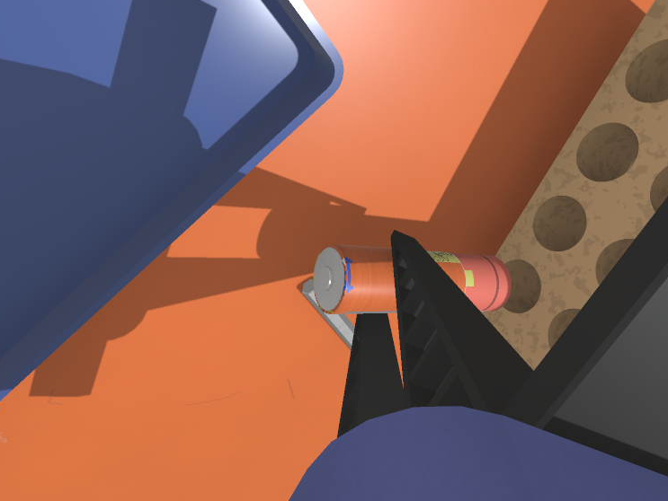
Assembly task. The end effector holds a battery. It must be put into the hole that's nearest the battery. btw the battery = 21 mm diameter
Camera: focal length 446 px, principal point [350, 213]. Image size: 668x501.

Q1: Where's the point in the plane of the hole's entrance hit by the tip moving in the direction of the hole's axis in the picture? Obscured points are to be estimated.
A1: [516, 285]
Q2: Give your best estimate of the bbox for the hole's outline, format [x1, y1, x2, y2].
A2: [494, 259, 541, 313]
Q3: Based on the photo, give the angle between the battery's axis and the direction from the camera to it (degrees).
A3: 42
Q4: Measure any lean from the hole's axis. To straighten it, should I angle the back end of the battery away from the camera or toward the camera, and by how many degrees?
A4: Toward the camera, 3 degrees
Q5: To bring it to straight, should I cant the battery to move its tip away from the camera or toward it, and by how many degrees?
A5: Tip away from the camera, 3°
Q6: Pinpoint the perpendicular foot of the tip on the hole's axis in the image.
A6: [489, 283]
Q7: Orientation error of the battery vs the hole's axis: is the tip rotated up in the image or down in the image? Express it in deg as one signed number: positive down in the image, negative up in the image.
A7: -3
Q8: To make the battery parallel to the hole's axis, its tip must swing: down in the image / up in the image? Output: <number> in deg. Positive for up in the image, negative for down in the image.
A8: -3
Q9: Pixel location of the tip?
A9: [489, 283]
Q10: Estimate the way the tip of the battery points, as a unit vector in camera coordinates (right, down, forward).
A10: [0.86, 0.10, 0.51]
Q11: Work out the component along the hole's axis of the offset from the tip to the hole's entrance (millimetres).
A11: 17.1
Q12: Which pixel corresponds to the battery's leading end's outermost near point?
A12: [512, 285]
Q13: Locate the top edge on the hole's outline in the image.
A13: [518, 259]
